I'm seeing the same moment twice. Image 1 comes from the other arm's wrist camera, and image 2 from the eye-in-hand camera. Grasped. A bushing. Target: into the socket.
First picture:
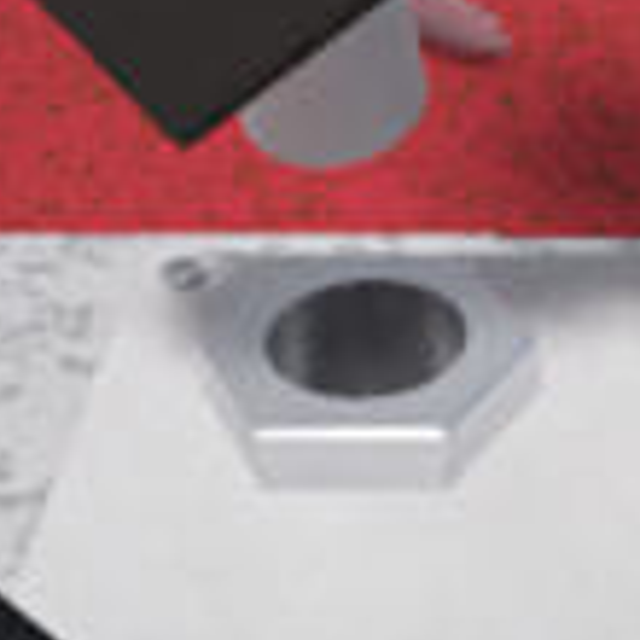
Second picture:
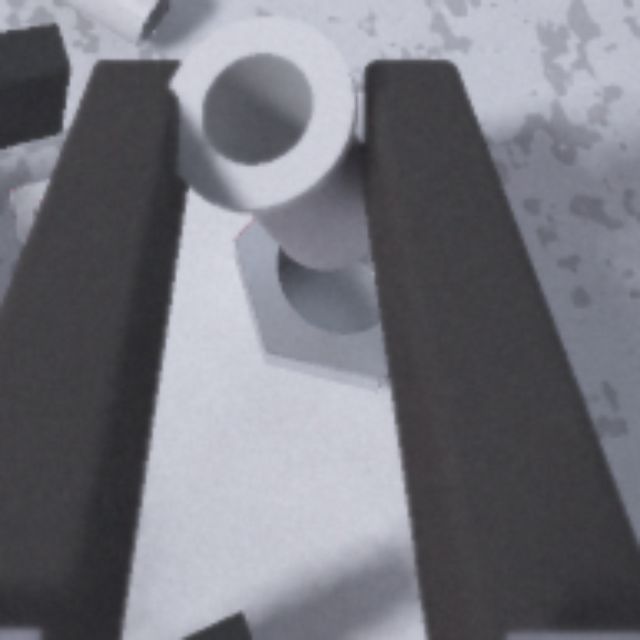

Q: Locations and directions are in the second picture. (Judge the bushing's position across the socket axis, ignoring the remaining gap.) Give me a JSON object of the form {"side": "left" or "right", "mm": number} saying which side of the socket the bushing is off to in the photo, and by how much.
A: {"side": "left", "mm": 4}

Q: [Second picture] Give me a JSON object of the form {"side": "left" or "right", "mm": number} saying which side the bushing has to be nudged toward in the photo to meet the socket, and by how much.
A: {"side": "right", "mm": 4}

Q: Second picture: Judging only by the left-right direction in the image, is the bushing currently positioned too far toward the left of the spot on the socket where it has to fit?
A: Yes

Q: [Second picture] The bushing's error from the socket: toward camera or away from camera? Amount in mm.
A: Toward camera, 2 mm.

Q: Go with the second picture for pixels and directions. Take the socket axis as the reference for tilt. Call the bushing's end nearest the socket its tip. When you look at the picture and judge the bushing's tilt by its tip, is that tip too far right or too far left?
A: The tip is too far right.

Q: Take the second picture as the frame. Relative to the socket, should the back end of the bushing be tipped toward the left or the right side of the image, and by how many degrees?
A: Toward the right side, 16.3 degrees

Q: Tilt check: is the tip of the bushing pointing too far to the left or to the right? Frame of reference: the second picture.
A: right

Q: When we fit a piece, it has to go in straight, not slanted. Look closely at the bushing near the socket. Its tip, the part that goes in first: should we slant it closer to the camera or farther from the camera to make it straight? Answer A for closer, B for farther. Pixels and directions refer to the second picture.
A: A

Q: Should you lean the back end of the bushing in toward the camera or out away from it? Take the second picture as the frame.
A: away
